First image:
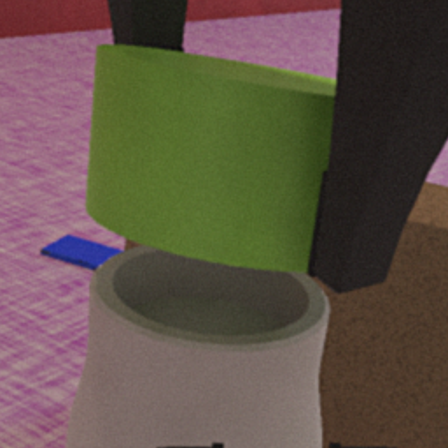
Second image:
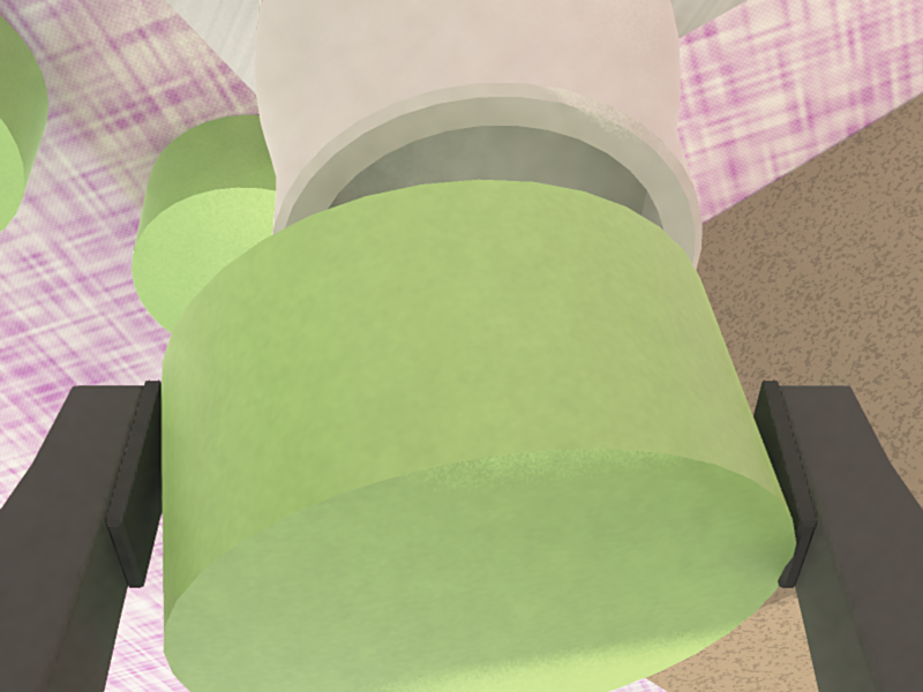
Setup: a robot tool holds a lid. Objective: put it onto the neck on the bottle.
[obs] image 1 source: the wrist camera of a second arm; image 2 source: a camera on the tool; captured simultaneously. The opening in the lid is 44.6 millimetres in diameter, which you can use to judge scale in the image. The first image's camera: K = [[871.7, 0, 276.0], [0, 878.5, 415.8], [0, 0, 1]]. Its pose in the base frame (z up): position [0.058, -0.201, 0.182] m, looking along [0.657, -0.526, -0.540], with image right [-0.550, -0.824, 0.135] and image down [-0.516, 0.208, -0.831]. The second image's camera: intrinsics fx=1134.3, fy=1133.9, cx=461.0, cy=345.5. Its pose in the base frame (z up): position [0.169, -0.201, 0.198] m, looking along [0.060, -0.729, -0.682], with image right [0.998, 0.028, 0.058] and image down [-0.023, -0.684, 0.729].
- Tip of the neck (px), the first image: (212, 287)
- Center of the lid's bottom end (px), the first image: (236, 227)
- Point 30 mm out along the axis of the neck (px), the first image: (229, 116)
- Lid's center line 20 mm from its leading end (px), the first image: (254, 100)
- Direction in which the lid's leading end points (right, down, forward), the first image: [-0.16, 0.90, 0.41]
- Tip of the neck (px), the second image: (488, 271)
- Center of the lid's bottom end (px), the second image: (440, 373)
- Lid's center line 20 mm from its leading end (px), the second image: (477, 571)
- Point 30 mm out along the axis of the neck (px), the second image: (515, 521)
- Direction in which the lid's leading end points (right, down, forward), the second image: [-0.16, -0.79, 0.59]
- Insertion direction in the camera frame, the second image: [-0.06, -0.73, 0.68]
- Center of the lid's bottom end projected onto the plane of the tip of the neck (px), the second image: (434, 272)
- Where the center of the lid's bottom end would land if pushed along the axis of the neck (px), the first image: (228, 300)

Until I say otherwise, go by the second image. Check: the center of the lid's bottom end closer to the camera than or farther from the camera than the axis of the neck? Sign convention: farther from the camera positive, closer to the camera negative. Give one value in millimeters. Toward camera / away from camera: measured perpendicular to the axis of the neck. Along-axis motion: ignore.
-0.4

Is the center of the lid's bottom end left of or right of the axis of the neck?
Left

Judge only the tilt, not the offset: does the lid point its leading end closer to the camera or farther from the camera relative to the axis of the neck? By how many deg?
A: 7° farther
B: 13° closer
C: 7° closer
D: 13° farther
C

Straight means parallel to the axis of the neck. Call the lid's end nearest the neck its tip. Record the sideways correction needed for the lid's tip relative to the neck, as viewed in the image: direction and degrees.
Right, 6°

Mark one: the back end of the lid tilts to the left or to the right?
right
